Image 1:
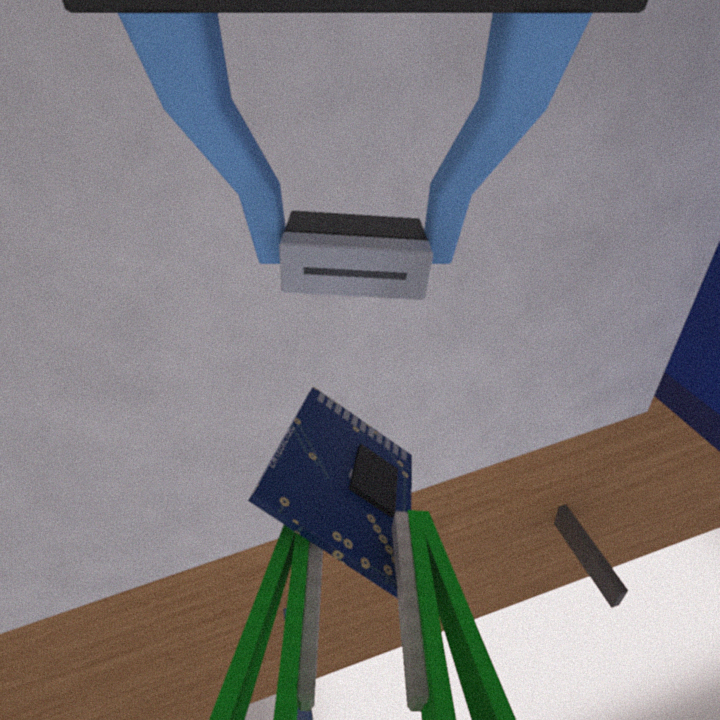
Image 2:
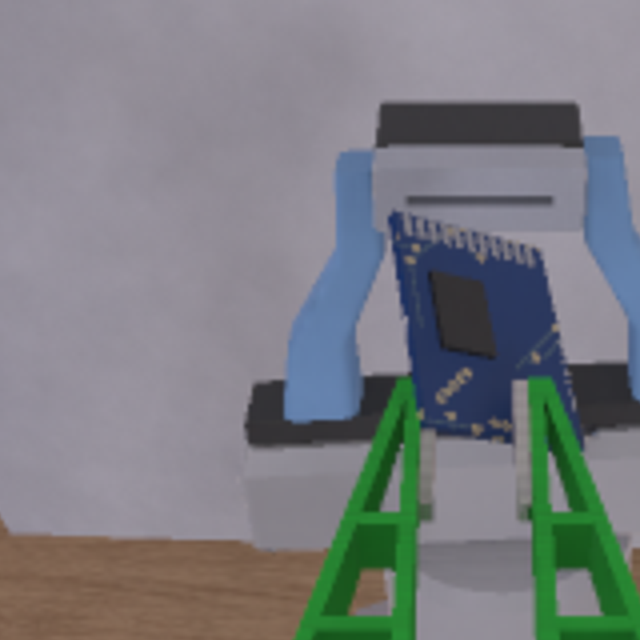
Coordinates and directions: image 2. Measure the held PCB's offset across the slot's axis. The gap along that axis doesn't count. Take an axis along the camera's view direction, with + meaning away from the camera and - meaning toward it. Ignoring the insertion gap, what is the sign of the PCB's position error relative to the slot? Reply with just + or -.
-

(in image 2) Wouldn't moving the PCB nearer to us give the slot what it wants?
No

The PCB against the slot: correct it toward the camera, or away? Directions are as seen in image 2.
away

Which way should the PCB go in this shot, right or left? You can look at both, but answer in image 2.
It should go right.

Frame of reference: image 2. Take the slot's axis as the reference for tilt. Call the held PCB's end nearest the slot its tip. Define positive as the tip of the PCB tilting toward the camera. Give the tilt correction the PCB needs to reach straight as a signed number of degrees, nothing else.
-17

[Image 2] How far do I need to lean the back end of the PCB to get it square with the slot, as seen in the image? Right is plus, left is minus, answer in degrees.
-9°

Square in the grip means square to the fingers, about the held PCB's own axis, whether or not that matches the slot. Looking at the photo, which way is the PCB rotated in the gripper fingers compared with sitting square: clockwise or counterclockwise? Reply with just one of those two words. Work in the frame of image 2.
clockwise

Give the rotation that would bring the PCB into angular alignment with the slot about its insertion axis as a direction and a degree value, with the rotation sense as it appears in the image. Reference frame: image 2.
anticlockwise 30 deg

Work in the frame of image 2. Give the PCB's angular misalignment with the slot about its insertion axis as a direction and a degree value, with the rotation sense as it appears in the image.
clockwise 30 deg

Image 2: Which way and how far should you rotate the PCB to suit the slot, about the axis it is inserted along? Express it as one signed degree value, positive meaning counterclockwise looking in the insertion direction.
+30°
